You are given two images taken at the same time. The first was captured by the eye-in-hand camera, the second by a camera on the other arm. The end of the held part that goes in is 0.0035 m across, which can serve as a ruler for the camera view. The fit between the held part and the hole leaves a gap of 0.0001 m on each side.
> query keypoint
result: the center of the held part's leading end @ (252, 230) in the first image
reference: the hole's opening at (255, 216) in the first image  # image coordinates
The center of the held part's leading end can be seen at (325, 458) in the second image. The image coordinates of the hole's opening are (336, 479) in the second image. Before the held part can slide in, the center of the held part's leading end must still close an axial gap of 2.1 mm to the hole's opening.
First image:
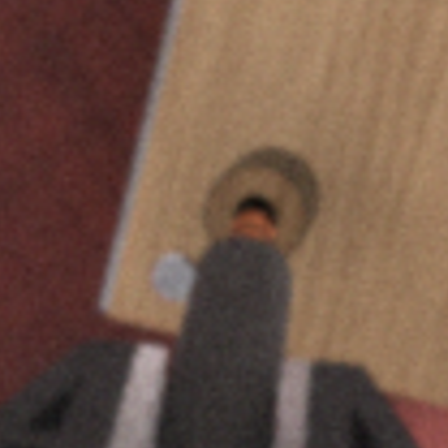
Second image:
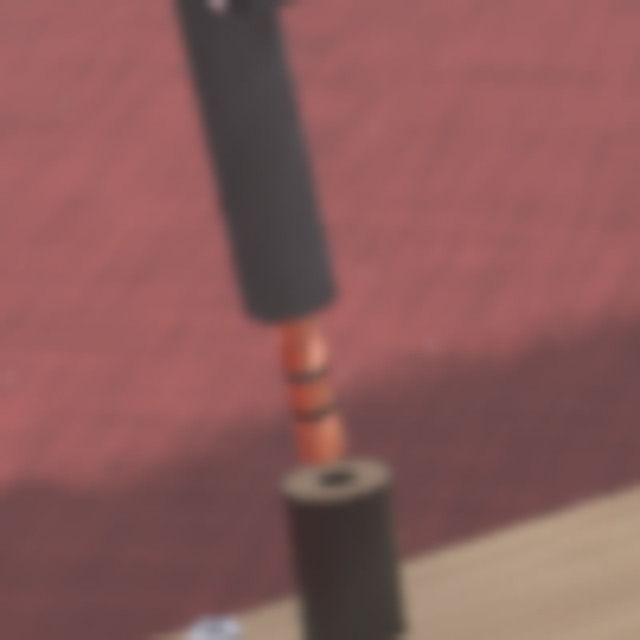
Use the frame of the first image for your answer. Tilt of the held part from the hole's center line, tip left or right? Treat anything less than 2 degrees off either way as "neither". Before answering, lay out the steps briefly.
Tip at (252, 230)
30 mm back along its center line: (230, 356)
If it were straight, that would be at (206, 290)
The difference has a component of 22.8 px right
At about 14.21 px/mm, that's 22.8 / 14.21 = 1.6 mm
Its back end leans asin(1.6 / 30) = 3° that way, so its tip points left
Answer: left

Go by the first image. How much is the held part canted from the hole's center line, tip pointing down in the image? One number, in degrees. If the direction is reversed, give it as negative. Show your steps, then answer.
Tip at (252, 230)
30 mm back along its center line: (230, 356)
If it were straight, that would be at (206, 290)
The difference has a component of 66.6 px down in the image
At about 14.24 px/mm, that's 66.6 / 14.24 = 4.7 mm
Its back end leans asin(4.7 / 30) = 9° that way, so its tip points up in the image
Answer: -9

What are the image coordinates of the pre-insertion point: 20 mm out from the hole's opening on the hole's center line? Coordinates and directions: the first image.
(227, 251)

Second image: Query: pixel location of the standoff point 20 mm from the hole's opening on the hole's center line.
(307, 241)

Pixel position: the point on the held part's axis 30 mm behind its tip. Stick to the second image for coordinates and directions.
(250, 115)

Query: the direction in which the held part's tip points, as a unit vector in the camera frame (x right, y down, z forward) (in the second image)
[0.16, 0.89, 0.42]

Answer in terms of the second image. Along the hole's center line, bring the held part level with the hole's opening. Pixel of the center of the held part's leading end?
(328, 482)

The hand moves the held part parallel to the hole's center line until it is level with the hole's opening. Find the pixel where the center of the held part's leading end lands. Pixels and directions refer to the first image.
(254, 226)
